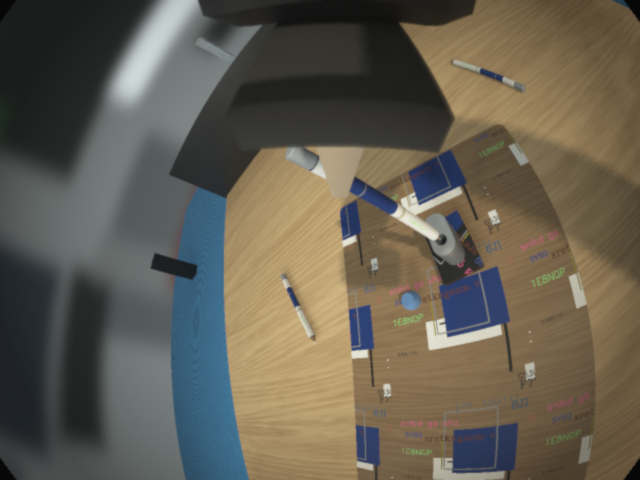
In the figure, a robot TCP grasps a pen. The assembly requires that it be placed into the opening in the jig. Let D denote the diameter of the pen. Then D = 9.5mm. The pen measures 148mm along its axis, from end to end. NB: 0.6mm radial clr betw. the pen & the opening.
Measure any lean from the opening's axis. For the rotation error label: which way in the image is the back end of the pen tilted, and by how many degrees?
Left, 8°
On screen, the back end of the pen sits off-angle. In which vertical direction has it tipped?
Up
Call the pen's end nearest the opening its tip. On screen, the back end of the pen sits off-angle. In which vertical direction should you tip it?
Down
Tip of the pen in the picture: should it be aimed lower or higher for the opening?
higher
